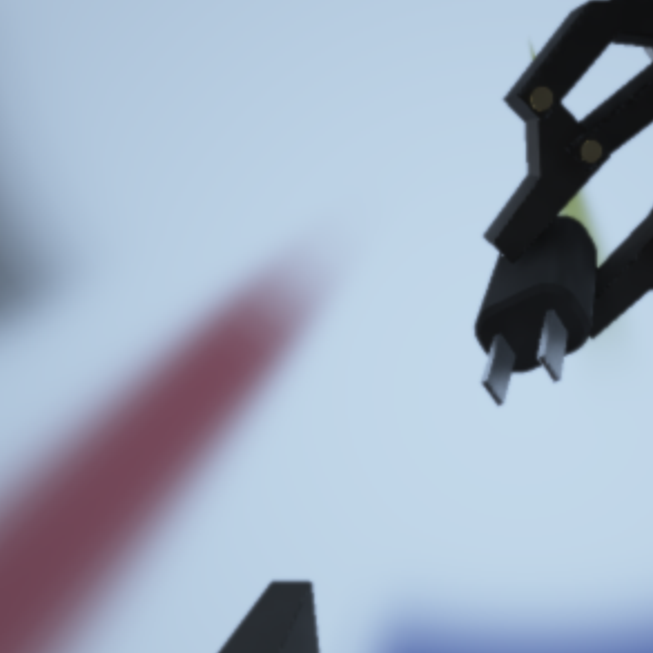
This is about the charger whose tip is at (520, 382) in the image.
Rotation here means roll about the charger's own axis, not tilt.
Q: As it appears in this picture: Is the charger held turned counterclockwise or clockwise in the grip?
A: clockwise
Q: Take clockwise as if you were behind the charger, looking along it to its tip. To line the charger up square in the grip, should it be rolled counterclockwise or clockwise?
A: clockwise
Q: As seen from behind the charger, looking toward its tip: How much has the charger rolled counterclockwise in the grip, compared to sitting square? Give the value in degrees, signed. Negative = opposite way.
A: 14
